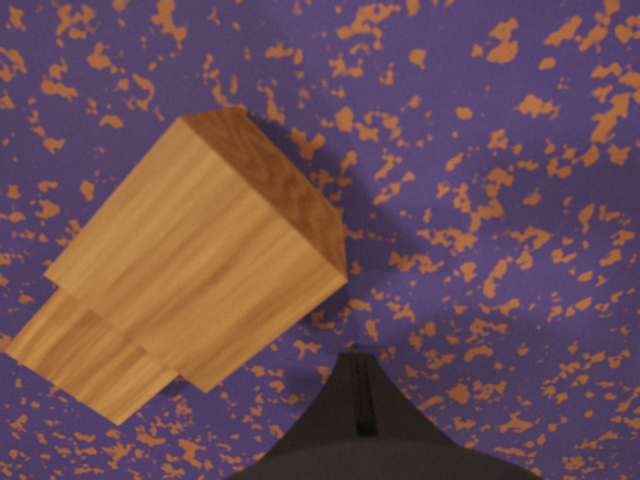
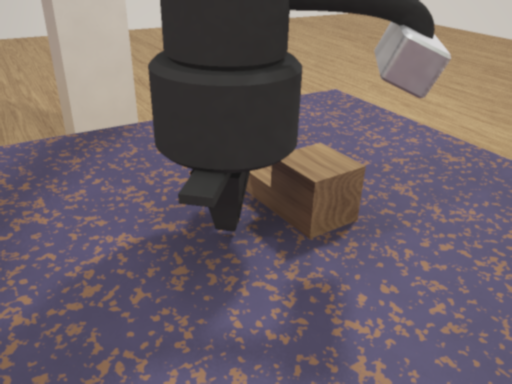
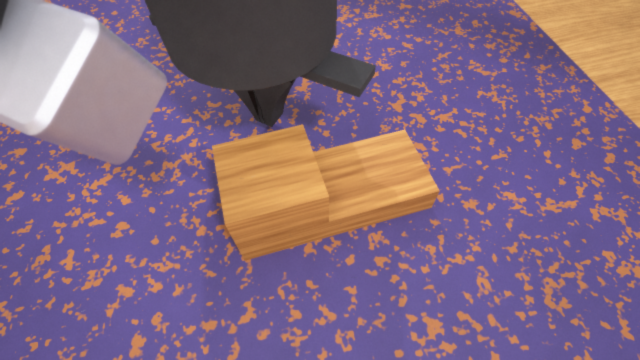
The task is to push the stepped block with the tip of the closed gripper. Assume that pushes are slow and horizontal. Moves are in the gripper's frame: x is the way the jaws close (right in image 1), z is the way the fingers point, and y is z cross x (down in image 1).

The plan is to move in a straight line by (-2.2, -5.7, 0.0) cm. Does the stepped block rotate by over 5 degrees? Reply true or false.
true
